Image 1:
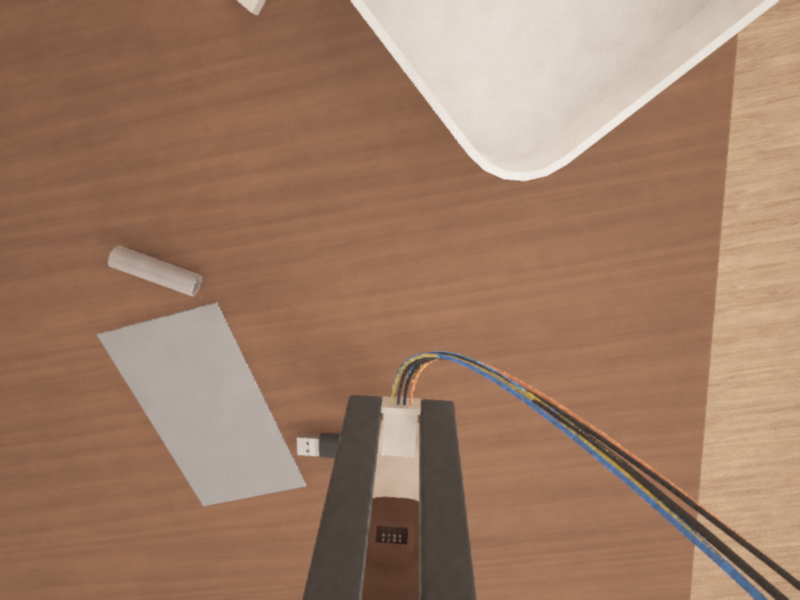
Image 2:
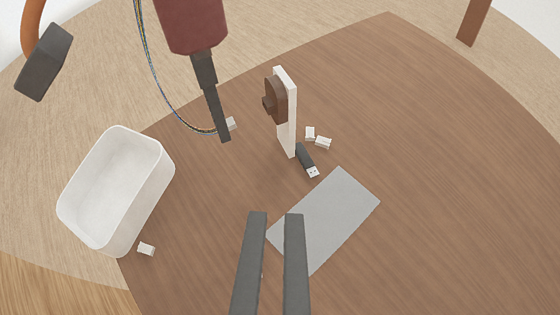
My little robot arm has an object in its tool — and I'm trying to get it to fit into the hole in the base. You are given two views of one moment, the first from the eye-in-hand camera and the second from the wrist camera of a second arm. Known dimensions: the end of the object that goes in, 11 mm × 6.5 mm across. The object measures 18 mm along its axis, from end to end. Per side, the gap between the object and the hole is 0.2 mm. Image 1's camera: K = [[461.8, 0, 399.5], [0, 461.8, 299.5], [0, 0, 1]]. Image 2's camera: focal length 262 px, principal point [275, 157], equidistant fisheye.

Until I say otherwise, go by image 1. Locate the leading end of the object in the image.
[398, 450]
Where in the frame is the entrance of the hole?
[391, 534]
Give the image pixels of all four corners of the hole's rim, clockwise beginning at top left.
[376, 525], [408, 527], [407, 544], [375, 542]
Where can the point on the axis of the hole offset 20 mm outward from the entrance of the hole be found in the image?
[394, 493]
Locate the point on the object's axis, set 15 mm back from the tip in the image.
[400, 411]
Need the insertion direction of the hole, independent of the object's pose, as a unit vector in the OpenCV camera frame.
[-0.05, 0.91, 0.41]
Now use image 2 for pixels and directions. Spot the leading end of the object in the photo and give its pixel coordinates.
[234, 121]
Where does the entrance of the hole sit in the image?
[264, 106]
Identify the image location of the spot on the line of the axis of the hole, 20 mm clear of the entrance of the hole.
[245, 113]
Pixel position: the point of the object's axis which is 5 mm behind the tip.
[230, 123]
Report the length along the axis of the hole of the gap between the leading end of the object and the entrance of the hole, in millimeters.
32 mm
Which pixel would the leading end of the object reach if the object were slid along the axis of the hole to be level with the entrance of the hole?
[265, 110]
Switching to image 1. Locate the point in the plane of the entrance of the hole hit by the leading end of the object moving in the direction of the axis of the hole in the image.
[394, 518]
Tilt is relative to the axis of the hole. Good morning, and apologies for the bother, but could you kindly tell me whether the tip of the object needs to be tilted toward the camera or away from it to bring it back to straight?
Away
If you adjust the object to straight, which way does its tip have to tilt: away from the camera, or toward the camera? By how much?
Away from the camera, 6.7 degrees
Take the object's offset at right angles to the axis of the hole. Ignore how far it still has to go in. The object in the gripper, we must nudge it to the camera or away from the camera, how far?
To the camera, 7 mm.
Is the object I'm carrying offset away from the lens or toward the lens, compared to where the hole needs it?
It's offset away from the lens.
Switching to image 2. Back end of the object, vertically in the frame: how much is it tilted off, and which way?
4.2°, down
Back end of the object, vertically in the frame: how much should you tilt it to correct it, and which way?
4.2°, up
